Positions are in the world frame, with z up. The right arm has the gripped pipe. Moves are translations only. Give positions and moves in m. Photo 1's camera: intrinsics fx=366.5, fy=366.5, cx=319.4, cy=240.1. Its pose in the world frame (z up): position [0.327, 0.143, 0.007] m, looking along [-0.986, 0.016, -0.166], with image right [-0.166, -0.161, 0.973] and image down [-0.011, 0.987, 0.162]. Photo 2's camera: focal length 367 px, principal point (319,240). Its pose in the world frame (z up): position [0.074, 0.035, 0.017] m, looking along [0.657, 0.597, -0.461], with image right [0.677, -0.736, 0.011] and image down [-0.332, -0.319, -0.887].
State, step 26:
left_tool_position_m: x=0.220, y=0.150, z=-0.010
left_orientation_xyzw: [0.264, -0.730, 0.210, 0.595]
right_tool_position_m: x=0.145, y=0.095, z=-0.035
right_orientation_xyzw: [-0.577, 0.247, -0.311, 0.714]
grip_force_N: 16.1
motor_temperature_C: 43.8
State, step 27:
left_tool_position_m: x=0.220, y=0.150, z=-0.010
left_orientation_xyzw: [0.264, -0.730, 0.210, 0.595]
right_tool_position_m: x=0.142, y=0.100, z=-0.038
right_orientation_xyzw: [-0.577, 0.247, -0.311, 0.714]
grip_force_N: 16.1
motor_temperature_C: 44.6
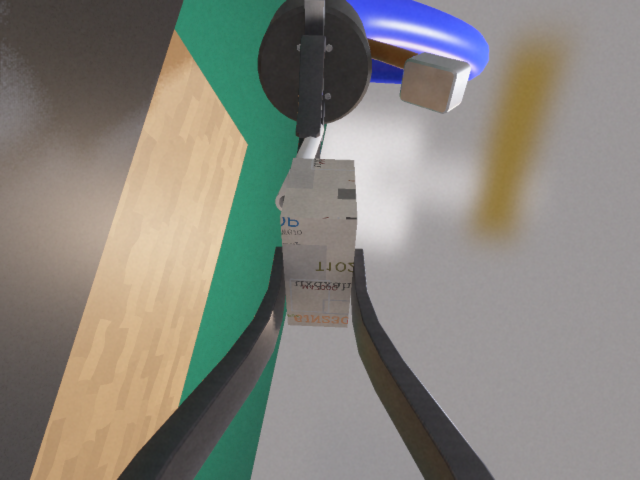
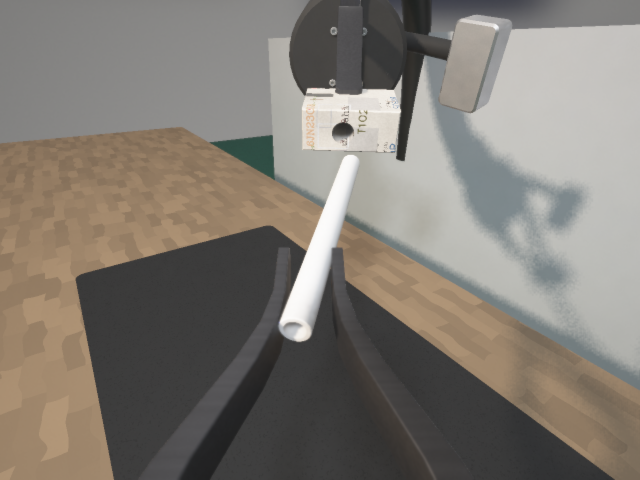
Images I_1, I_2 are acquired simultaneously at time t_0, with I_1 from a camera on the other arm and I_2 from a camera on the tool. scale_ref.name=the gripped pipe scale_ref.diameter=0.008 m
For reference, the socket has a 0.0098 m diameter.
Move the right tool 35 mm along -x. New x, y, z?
x=0.107, y=0.100, z=-0.038
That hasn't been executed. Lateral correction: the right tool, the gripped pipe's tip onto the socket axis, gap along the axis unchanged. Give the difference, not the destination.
x=-0.004, y=0.002, z=0.012
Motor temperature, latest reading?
44.6 C
